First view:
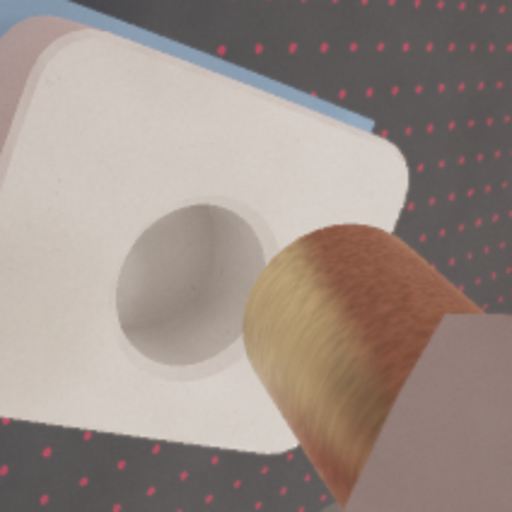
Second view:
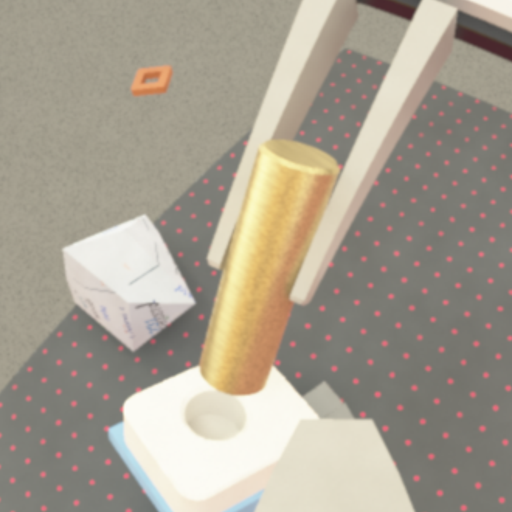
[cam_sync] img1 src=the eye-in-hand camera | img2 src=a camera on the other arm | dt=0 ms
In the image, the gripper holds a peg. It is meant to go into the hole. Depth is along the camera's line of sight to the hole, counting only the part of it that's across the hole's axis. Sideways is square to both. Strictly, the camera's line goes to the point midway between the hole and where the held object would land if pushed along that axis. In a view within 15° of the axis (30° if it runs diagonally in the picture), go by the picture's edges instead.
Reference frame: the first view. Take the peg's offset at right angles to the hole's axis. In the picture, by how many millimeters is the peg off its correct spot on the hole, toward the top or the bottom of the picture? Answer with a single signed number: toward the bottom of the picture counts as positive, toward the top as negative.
-8 mm

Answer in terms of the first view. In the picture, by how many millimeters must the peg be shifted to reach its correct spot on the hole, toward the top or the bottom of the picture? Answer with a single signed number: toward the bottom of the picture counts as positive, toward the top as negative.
+8 mm

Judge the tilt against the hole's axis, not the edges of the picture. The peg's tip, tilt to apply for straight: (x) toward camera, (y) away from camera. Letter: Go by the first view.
x

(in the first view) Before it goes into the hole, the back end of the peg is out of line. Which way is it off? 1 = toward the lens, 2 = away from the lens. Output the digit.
1

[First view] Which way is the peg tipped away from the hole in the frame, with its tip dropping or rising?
rising

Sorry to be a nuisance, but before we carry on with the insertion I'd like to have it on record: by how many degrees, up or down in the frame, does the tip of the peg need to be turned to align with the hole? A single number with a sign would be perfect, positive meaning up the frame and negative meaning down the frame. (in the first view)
-10°
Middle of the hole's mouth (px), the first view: [198, 290]
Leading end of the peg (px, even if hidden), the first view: [335, 314]
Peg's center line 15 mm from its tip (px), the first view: [376, 362]
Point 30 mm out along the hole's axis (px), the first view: [298, 359]
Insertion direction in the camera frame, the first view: [-0.66, -0.37, 0.65]
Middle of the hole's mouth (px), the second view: [215, 411]
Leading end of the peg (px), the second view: [232, 375]
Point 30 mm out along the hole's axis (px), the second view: [223, 365]
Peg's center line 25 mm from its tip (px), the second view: [248, 321]
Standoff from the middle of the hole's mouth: 33 mm
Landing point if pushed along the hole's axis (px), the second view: [223, 426]
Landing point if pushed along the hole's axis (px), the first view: [222, 246]
